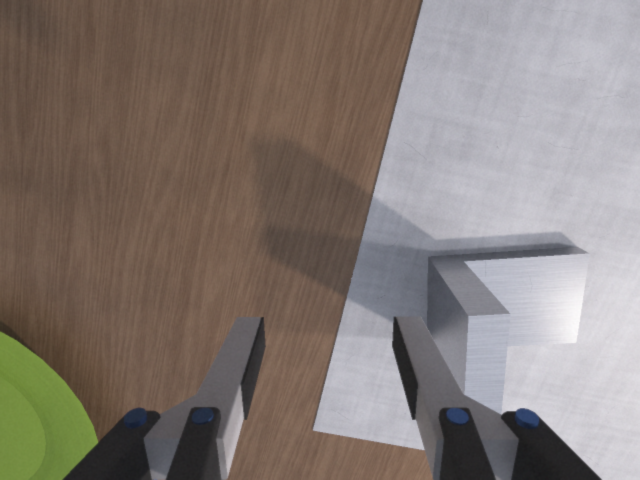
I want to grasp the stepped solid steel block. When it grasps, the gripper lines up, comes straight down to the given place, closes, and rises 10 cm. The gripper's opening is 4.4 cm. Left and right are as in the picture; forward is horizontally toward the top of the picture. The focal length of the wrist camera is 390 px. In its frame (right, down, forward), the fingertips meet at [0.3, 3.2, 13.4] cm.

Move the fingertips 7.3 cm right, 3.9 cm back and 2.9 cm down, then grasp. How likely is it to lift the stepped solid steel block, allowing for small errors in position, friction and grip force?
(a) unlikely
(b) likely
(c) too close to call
a

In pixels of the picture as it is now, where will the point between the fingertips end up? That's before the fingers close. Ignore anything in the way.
[490, 373]

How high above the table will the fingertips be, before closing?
7.4 cm

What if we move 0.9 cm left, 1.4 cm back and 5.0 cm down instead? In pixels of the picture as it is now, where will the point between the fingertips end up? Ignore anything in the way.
[310, 300]

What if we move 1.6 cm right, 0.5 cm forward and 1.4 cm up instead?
[379, 342]
